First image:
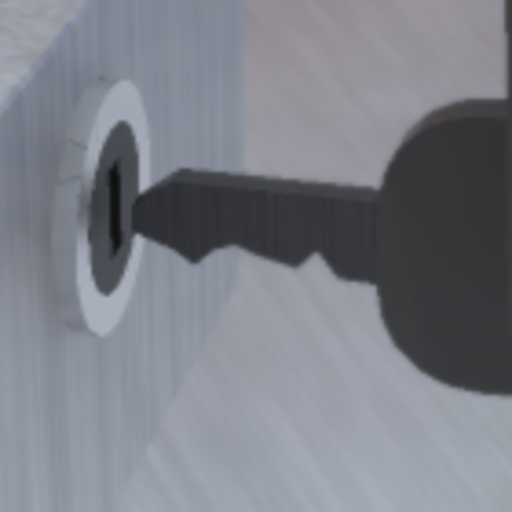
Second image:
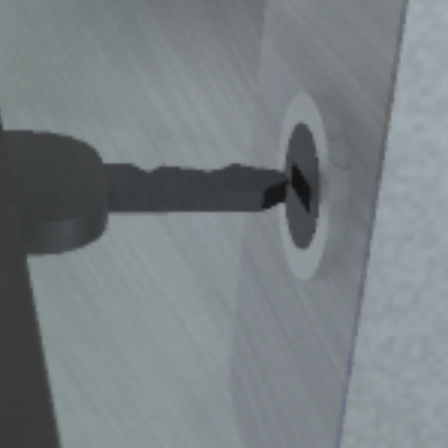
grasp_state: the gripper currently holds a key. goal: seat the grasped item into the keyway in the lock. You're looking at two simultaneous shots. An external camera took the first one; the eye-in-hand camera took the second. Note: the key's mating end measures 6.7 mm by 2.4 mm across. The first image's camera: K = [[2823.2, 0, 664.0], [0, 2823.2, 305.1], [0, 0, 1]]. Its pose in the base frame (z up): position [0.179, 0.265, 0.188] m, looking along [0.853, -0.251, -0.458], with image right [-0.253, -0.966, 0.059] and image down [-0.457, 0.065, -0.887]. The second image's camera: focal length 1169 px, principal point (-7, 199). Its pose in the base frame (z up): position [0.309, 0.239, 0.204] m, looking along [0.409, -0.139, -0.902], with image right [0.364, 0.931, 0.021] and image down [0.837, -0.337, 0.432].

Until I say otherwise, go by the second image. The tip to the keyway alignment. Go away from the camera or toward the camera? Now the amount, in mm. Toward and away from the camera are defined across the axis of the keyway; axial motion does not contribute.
toward, 0.1 mm
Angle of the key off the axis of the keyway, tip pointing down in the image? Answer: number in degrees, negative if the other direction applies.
0
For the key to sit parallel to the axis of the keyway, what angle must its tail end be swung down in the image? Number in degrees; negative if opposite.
0
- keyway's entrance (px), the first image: (114, 208)
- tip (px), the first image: (136, 212)
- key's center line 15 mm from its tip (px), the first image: (339, 233)
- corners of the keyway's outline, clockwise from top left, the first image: (118, 156), (121, 244), (110, 260), (107, 171)
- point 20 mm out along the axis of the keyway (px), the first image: (386, 236)
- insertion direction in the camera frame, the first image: [-0.99, -0.10, 0.07]
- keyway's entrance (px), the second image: (301, 186)
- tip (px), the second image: (284, 186)
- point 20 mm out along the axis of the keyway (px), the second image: (102, 188)
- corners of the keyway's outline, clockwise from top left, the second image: (293, 159), (312, 189), (309, 214), (290, 183)
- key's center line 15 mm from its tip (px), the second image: (135, 187)
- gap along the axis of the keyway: 1.6 mm
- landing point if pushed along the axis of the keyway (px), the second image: (300, 185)
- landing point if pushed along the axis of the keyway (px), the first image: (114, 210)
